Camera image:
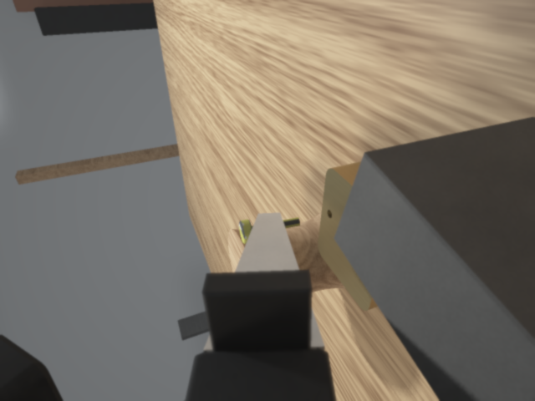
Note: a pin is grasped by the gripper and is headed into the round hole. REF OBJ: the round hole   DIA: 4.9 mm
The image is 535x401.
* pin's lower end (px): x=298, y=221
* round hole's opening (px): x=329, y=214
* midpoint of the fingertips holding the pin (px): x=269, y=225
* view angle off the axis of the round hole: 63 deg
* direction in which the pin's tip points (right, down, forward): [0.96, -0.16, 0.22]
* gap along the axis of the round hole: 19.2 mm
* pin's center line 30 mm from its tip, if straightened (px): x=245, y=235
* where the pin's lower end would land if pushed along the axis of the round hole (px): x=329, y=213
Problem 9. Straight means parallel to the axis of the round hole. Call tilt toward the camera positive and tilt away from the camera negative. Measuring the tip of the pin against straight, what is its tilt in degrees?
+5°
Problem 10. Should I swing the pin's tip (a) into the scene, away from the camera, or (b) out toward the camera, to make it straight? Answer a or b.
a
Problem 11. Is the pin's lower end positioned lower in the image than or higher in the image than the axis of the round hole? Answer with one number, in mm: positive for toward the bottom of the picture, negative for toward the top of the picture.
-0.5
